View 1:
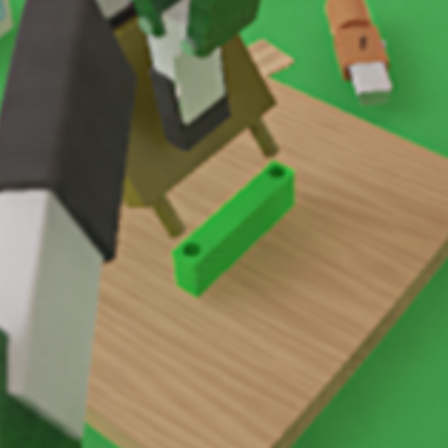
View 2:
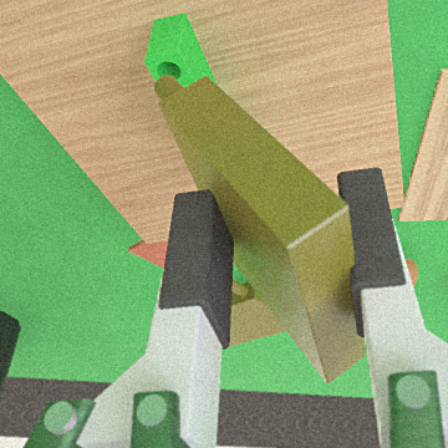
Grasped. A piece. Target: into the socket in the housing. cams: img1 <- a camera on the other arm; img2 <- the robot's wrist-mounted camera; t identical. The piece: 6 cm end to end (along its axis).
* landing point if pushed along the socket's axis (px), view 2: (195, 121)
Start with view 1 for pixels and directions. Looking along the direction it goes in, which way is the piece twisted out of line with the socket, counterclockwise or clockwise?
It's twisted 5° clockwise out of line.
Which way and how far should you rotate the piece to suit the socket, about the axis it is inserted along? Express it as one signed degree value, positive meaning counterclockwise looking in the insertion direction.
+5°
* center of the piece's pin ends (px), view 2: (192, 149)
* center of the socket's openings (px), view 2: (199, 130)
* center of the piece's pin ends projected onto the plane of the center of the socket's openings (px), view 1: (229, 215)
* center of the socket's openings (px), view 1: (235, 209)
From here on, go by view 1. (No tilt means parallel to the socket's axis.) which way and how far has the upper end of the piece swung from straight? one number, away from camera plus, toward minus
+24°
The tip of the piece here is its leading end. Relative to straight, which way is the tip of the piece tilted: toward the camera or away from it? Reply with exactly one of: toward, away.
toward
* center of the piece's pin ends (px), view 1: (227, 193)
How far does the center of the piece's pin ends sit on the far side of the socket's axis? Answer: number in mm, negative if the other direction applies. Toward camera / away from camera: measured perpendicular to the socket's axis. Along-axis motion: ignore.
-2
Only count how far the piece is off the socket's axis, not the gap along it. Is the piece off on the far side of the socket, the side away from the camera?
No
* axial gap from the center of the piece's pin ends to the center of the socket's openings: 10 mm
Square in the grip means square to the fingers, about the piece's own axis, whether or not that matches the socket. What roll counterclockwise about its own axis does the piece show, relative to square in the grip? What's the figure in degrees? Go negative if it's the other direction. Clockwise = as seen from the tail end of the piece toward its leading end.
1
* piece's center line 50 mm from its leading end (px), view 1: (147, 53)
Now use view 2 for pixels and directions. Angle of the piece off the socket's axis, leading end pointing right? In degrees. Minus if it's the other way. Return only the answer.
-30
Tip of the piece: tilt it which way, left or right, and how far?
30° to the right
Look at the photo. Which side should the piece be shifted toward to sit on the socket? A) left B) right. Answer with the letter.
B
